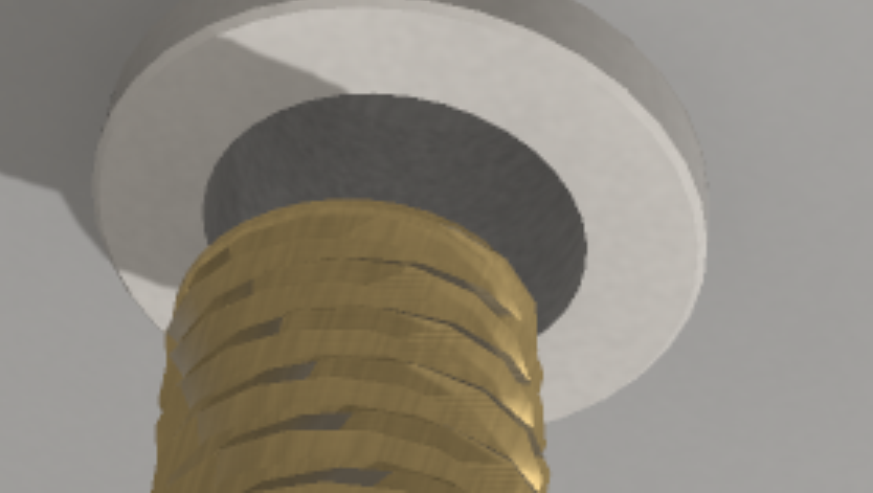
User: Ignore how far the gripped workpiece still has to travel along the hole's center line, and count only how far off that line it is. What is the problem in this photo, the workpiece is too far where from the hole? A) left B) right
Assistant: A
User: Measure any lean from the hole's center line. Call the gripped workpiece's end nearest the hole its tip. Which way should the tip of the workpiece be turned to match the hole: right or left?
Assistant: Right
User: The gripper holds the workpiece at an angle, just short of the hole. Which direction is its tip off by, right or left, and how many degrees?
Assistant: Left, 7 degrees
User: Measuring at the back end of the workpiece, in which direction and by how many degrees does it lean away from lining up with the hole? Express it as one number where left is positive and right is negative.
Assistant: -7°
